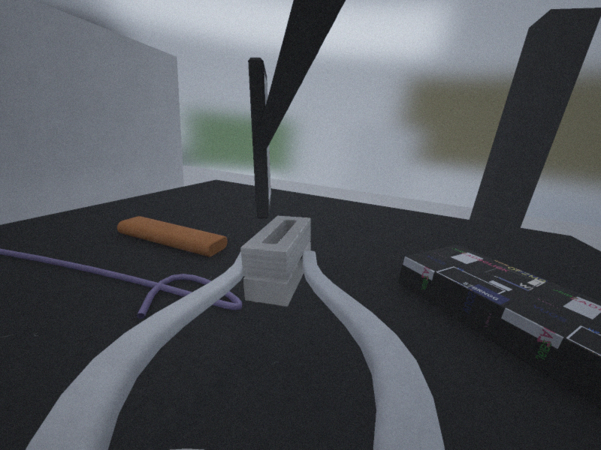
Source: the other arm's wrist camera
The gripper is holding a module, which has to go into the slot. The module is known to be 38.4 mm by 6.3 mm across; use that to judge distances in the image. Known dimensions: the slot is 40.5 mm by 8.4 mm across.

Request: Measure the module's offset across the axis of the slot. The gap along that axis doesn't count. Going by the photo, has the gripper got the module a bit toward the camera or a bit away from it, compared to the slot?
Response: A bit away from the camera, 3.7 mm.

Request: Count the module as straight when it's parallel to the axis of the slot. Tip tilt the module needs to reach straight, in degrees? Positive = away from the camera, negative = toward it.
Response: -1.9°

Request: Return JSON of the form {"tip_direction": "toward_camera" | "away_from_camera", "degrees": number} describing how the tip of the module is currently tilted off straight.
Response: {"tip_direction": "away_from_camera", "degrees": 1.9}

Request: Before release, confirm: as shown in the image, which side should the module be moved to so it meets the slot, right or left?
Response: Right

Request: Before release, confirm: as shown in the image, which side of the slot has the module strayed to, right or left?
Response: Left

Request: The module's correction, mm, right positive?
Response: 8.6 mm
